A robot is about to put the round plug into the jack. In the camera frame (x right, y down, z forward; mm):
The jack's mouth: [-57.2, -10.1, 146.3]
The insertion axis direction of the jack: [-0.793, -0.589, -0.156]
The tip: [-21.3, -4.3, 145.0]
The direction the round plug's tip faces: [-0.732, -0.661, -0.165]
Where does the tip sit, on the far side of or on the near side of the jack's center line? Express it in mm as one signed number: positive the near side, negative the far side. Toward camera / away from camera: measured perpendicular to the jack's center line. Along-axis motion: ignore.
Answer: 8.2
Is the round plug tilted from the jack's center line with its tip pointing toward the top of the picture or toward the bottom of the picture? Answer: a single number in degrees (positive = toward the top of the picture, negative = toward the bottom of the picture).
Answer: 5.3
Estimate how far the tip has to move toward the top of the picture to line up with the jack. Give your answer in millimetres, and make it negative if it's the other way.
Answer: -15.9
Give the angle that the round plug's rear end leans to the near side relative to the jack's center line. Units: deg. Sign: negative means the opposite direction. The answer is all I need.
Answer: -1.2
